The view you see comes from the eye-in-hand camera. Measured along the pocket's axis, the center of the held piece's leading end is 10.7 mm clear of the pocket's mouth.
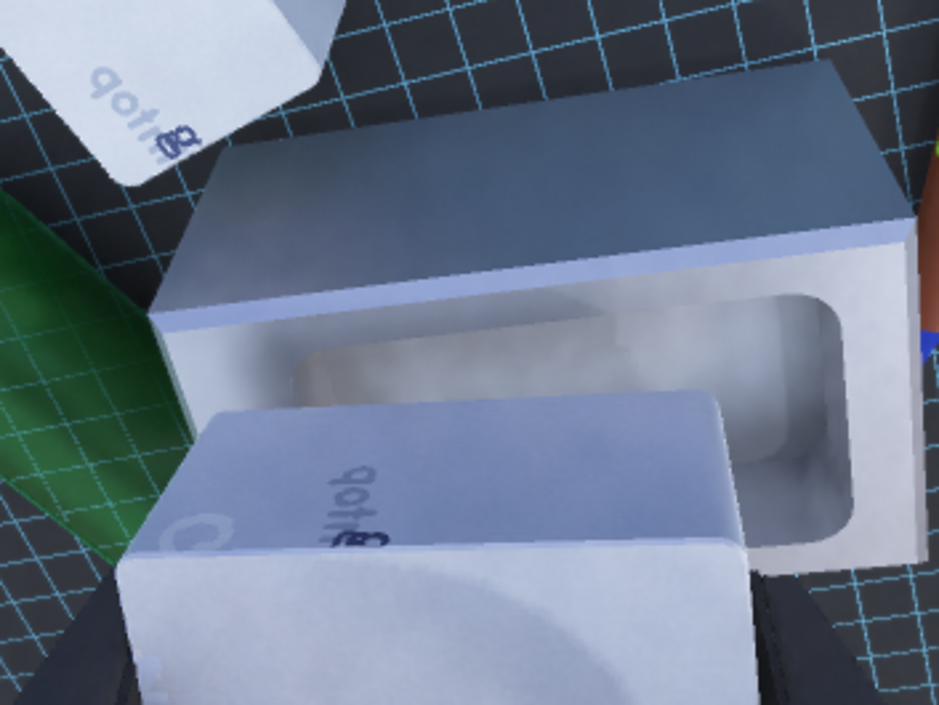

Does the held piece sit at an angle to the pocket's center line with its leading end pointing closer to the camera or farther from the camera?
farther
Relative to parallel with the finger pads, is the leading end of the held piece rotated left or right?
right
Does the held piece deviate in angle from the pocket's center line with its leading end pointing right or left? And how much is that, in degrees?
3.9° right
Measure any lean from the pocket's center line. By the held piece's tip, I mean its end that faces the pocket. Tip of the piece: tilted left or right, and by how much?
Right by 3.9°
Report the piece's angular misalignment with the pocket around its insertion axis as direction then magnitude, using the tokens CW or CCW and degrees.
CW 2.8
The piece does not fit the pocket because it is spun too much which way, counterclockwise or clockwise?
clockwise
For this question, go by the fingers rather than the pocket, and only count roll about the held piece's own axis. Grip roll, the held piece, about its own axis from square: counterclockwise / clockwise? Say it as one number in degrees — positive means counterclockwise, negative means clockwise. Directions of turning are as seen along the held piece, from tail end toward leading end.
7.4
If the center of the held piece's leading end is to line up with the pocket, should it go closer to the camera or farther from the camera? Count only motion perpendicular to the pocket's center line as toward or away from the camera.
closer
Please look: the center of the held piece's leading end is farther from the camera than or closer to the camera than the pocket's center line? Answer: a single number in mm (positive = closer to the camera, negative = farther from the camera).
-1.1
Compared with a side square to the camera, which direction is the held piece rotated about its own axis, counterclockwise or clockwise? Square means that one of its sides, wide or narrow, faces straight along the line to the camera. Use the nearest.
counterclockwise
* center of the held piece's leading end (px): (468, 526)
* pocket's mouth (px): (575, 448)
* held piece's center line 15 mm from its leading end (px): (451, 621)
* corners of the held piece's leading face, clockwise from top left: (204, 410), (718, 386), (739, 645), (247, 651)
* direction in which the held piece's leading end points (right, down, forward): [0.14, -0.22, 0.97]
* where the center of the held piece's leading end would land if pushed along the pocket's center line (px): (472, 453)
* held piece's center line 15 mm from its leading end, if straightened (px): (462, 650)
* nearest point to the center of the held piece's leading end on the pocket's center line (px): (579, 522)
